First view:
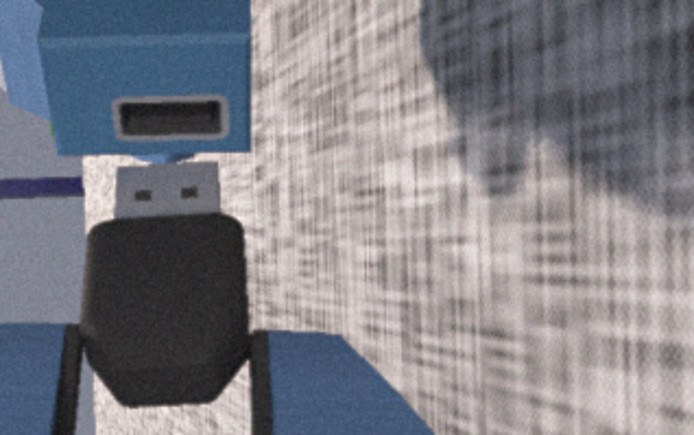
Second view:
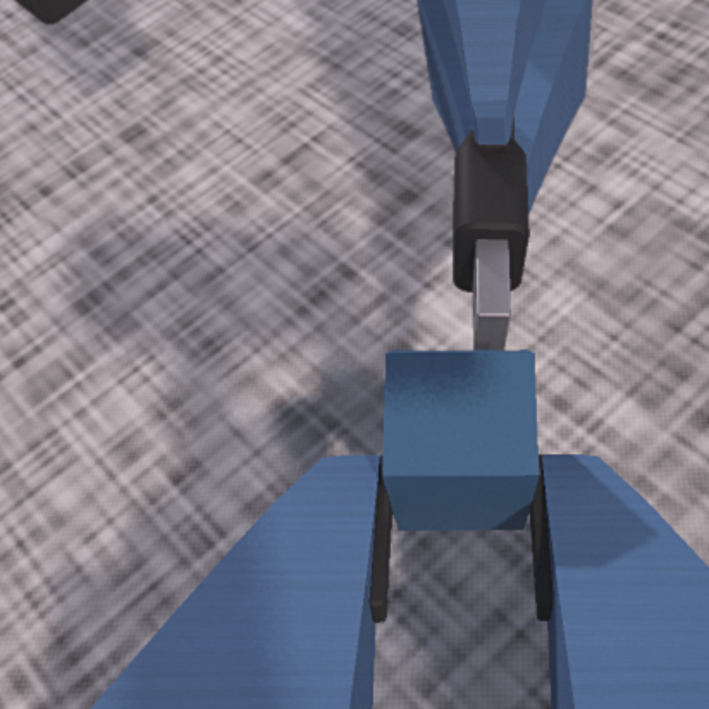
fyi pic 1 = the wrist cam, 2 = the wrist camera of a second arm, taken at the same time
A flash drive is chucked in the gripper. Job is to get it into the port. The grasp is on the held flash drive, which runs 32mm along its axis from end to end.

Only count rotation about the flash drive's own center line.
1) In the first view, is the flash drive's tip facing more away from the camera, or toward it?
away
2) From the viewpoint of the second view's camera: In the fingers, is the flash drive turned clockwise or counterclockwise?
clockwise
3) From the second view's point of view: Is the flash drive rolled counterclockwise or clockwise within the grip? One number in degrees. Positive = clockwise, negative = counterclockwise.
7
